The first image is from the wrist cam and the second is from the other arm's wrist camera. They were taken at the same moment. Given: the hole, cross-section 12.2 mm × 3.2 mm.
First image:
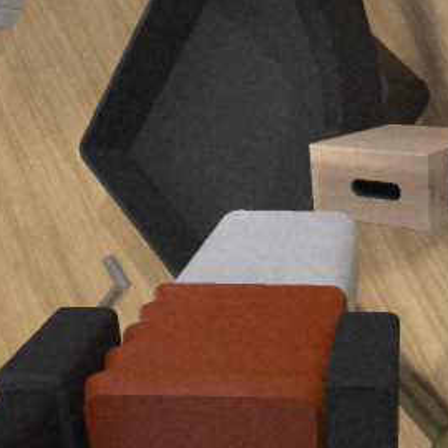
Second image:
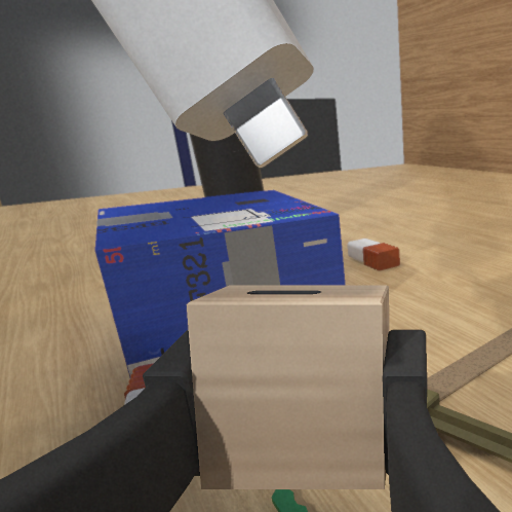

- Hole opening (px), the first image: x=375, y=189
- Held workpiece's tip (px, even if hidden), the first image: x=299, y=231
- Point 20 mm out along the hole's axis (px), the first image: x=313, y=212
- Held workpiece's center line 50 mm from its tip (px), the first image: x=238, y=384
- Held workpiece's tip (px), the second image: x=283, y=151
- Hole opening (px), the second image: x=284, y=292
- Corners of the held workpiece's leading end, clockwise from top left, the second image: x=257, y=166, x=305, y=133, x=308, y=135, x=262, y=167
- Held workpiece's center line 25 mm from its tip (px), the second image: x=202, y=23
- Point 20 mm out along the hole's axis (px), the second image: x=278, y=173
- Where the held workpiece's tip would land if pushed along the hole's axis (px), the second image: x=289, y=289
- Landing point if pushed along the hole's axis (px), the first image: x=375, y=202
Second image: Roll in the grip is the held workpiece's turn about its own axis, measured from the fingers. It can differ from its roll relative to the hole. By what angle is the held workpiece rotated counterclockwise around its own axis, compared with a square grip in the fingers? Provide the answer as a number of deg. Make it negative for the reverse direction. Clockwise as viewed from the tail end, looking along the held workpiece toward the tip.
0
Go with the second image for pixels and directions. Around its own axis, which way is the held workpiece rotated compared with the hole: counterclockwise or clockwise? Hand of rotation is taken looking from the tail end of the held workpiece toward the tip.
Clockwise
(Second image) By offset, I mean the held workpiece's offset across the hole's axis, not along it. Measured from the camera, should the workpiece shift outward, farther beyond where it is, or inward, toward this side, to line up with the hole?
Inward
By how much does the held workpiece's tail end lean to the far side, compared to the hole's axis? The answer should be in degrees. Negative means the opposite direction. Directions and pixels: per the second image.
+16
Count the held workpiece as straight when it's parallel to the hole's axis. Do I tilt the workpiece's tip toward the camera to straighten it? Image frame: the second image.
No.
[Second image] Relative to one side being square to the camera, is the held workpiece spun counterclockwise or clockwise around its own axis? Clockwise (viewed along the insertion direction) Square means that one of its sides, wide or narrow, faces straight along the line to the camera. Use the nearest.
Clockwise
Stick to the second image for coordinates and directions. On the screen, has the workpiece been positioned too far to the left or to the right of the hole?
It has been positioned too far to the right.
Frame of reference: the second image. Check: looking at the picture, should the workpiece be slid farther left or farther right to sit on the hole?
Farther left
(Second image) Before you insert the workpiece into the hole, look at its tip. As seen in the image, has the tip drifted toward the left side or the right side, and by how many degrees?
The right side, 29 degrees
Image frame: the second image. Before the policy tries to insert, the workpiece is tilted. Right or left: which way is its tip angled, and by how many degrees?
Right, 29 degrees
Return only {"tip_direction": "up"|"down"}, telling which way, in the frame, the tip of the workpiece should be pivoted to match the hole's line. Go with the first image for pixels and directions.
{"tip_direction": "down"}
